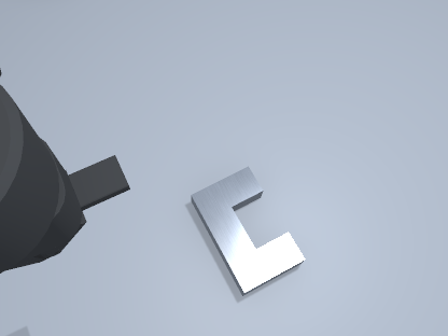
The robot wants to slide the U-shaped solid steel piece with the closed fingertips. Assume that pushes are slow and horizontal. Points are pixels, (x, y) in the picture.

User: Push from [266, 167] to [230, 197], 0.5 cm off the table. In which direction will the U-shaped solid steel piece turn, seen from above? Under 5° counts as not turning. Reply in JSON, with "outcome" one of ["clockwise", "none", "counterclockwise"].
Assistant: {"outcome": "counterclockwise"}
